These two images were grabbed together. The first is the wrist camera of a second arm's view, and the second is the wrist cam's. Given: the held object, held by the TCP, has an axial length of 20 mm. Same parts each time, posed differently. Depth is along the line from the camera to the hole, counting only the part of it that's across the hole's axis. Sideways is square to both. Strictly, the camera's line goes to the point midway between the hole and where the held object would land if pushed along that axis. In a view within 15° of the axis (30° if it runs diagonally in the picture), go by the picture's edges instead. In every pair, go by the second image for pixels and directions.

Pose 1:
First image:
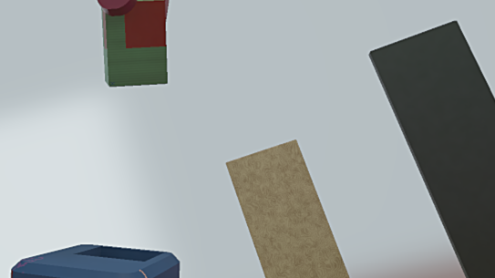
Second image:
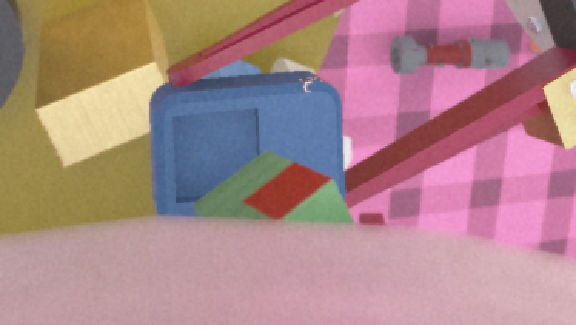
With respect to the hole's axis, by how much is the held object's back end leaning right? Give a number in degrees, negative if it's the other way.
+15
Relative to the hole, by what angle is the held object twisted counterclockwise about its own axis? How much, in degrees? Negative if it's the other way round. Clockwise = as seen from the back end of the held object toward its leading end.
+25
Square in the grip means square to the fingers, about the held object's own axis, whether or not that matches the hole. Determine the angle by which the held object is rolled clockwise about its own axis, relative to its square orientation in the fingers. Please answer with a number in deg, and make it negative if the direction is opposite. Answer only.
-25
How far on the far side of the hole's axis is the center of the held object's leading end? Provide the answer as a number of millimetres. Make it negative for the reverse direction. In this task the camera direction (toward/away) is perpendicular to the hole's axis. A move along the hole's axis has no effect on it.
-1.6
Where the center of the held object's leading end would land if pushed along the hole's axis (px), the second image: (212, 149)

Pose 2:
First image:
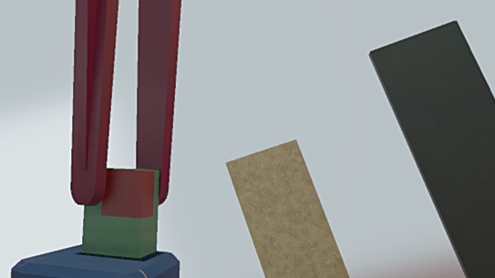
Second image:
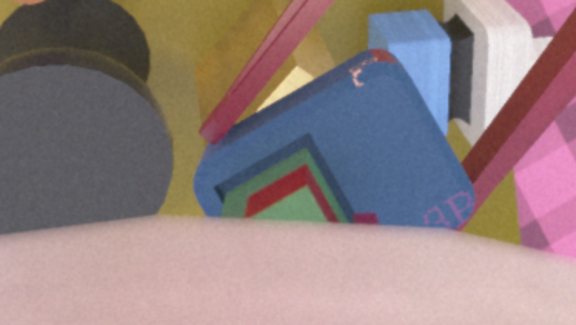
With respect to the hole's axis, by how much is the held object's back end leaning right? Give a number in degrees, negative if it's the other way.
0
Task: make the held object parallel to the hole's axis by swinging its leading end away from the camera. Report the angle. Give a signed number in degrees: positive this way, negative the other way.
0
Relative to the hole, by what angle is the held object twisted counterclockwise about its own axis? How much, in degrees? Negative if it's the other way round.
0
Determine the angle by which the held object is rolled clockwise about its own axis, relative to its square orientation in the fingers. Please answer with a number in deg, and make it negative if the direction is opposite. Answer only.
-27
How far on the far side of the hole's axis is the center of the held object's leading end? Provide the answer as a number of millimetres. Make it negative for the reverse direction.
+0.2
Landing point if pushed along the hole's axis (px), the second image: (289, 209)

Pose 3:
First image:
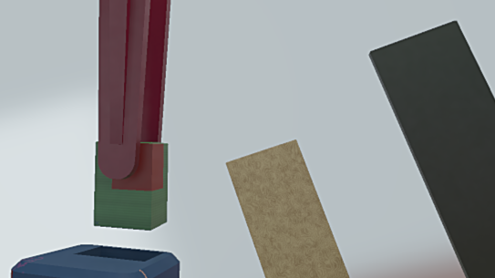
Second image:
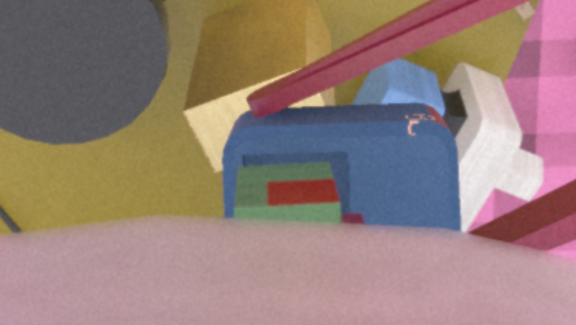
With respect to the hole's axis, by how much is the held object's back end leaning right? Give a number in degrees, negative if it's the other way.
+4
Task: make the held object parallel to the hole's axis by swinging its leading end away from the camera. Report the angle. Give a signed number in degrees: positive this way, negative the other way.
0
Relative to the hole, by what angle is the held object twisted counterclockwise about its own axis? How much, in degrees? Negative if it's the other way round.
0
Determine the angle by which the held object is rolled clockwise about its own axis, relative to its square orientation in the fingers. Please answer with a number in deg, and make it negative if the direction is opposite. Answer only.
0
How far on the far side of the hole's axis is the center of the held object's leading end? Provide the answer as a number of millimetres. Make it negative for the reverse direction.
-1.6
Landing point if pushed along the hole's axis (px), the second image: (287, 195)
